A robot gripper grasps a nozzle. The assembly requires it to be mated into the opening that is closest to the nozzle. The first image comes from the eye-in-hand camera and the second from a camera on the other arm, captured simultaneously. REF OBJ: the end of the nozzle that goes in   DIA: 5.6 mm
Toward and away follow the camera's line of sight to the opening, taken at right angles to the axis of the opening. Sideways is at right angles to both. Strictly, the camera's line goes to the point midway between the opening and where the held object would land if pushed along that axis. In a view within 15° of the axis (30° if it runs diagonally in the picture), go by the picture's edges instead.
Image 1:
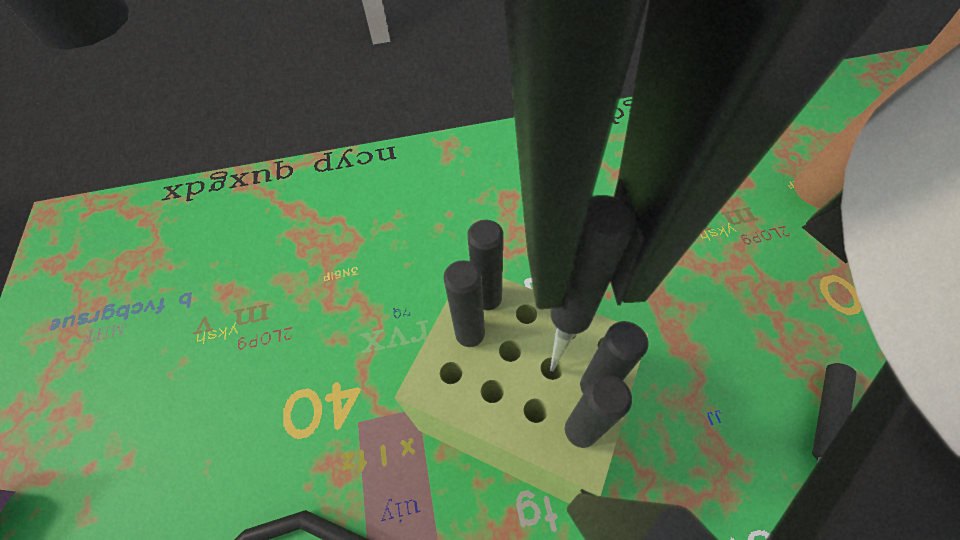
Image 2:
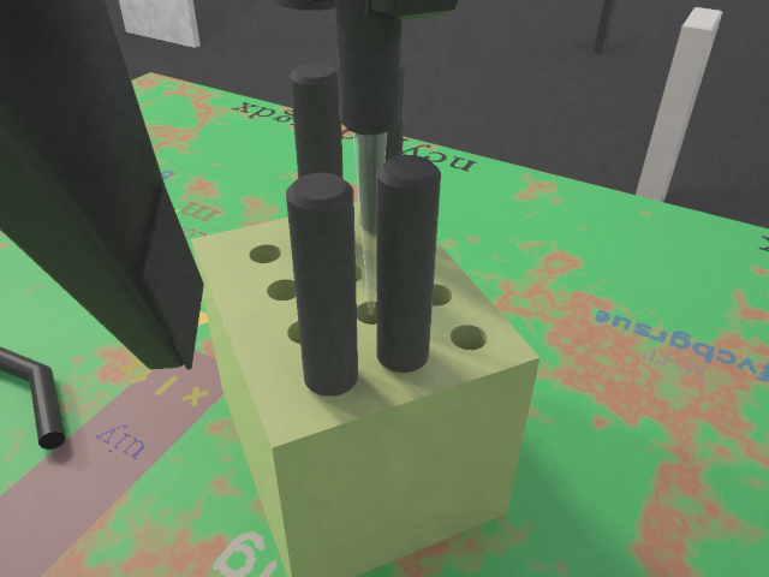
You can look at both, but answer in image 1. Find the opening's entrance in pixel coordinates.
x=551, y=368
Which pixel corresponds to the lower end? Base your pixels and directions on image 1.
x=552, y=369
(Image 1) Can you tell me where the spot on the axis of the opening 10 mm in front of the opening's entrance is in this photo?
x=555, y=357
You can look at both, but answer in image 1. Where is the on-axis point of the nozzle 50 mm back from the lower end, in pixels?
x=577, y=295
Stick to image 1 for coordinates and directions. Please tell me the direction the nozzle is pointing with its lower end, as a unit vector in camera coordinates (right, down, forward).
[0.03, 0.50, 0.87]
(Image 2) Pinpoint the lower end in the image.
x=371, y=313
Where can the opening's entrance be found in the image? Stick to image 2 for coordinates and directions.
x=372, y=312
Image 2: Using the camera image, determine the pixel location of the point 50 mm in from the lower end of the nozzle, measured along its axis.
x=369, y=59
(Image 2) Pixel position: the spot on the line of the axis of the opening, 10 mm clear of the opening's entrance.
x=372, y=271
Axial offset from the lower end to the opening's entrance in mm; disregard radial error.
0 mm
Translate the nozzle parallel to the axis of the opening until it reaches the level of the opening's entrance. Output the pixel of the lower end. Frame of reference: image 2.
x=371, y=313
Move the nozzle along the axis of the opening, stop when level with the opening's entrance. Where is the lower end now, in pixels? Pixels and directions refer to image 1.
x=552, y=369
